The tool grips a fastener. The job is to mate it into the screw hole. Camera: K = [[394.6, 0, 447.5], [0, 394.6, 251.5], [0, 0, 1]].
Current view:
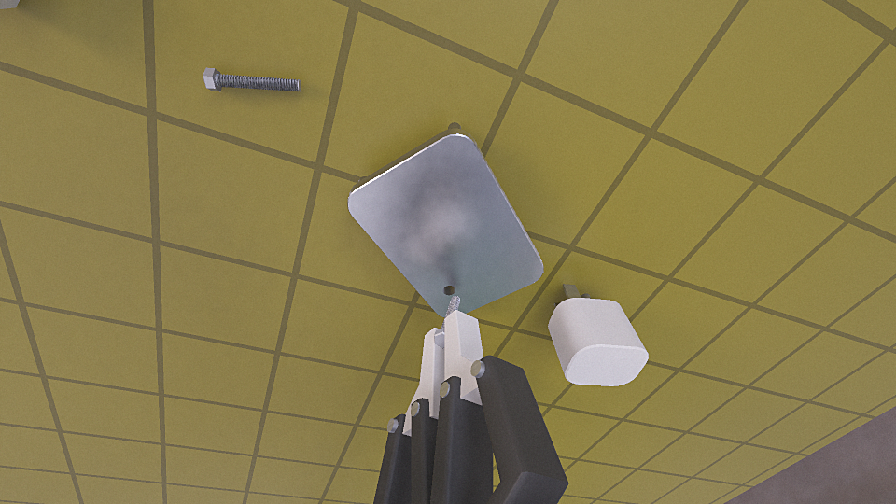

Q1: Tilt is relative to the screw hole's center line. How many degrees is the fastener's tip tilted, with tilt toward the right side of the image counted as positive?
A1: 12°
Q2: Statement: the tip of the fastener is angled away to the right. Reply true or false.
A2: true
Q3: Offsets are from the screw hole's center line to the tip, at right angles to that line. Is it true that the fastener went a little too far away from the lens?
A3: Yes
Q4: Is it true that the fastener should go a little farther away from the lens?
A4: No
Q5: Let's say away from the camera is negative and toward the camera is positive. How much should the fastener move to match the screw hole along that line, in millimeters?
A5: +2.0 mm
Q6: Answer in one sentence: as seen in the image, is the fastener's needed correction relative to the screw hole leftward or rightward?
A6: Its needed correction is leftward.
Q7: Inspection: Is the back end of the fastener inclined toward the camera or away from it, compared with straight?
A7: The back end is inclined 14° toward the camera.
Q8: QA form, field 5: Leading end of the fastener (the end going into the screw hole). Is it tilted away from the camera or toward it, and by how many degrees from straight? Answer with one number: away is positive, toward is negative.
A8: 14°
